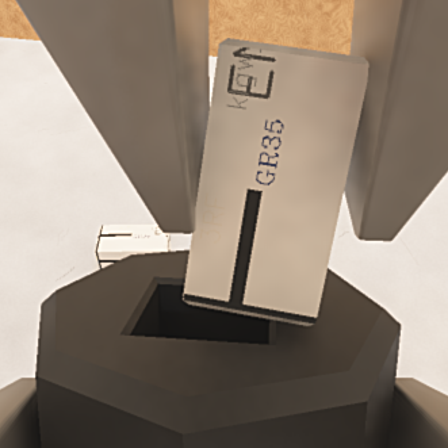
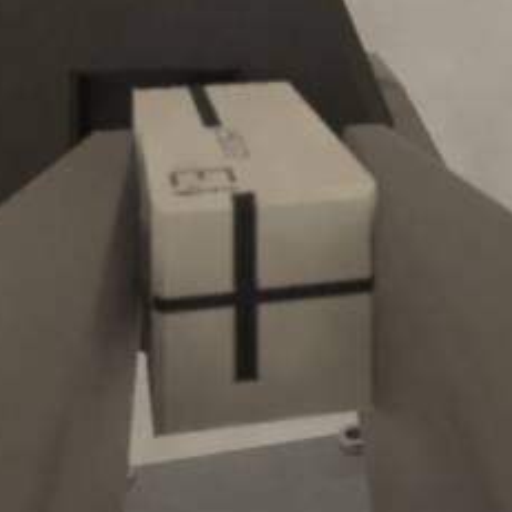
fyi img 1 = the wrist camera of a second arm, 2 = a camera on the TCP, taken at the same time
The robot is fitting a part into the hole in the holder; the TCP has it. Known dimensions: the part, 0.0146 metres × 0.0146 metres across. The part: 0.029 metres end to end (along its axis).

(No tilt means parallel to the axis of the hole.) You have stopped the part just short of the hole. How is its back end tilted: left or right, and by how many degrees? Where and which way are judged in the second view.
Right, 8°

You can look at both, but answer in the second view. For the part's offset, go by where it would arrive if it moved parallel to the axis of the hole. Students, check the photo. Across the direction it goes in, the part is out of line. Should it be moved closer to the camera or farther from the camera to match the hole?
Farther

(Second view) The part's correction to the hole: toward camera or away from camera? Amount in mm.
Away from camera, 1.1 mm.

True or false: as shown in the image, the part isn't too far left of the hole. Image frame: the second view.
True

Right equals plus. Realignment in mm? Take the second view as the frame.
-5.2 mm

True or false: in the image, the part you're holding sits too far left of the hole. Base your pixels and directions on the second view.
False
